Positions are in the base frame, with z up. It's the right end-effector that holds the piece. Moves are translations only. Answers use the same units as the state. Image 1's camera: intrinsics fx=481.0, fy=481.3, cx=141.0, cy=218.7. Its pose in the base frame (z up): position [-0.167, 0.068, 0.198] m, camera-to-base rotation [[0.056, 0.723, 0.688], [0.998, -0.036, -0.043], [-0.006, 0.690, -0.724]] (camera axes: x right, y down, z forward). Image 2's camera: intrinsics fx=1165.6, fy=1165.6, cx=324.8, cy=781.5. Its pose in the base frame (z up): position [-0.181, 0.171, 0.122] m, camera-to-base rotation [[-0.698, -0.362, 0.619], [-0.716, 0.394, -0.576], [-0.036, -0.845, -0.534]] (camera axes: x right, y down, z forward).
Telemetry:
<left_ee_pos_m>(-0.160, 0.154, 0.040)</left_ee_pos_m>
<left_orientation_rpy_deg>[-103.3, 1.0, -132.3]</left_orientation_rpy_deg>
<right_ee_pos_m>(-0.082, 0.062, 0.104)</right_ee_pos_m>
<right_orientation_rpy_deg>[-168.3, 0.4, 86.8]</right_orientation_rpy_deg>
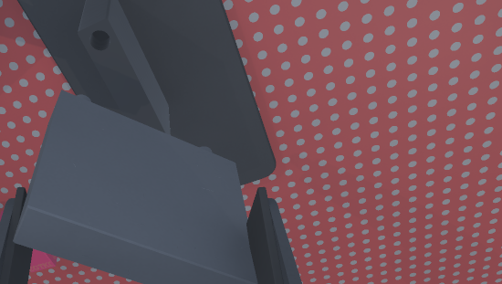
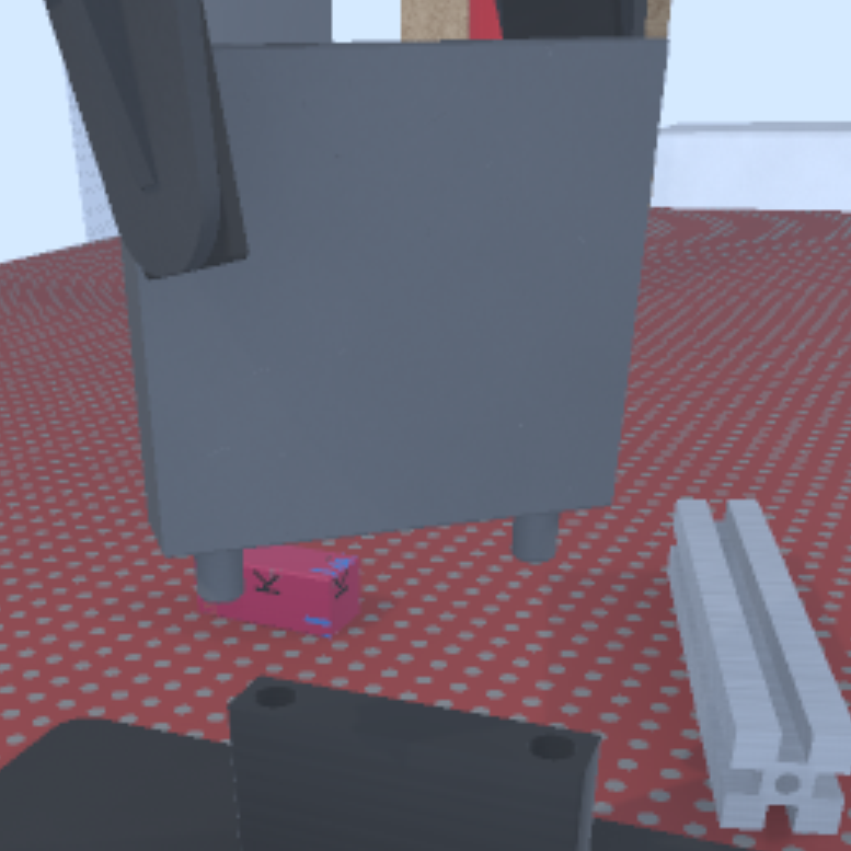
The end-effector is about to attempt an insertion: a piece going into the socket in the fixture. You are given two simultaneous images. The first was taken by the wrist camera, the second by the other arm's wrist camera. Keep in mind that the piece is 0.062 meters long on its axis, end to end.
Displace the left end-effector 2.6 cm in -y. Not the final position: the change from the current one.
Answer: (0.000, -0.026, 0.000)
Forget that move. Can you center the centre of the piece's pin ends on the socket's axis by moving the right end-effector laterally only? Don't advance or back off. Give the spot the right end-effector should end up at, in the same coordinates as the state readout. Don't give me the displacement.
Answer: (-0.081, 0.056, 0.104)
